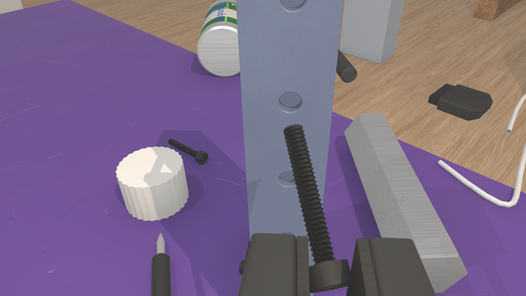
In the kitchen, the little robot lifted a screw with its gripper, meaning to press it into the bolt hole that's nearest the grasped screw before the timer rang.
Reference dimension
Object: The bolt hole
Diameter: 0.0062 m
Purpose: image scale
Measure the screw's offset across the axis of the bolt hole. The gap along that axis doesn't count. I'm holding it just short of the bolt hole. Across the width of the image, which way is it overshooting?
To the right.
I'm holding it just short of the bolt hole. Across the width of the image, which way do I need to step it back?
To the left.
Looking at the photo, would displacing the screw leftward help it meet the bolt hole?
Yes
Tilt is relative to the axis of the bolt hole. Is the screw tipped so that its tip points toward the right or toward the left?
Its tip points toward the left.
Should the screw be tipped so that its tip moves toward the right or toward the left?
Its tip should move toward the right.
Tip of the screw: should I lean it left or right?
Right.
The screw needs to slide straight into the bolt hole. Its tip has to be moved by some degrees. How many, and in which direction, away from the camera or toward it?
30 degrees, away from the camera.
